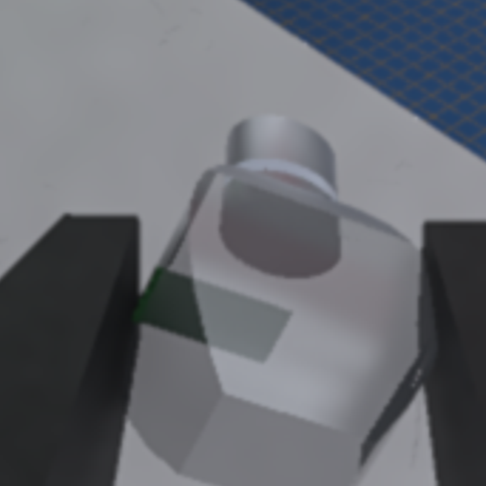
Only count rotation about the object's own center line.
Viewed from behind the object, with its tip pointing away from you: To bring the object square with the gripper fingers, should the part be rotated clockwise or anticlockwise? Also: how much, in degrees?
anticlockwise, 22.6°

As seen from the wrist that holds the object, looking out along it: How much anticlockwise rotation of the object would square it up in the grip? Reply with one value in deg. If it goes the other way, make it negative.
+22.6

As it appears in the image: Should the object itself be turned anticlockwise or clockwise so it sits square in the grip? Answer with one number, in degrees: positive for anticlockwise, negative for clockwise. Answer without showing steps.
+22.6

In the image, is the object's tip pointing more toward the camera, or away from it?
away
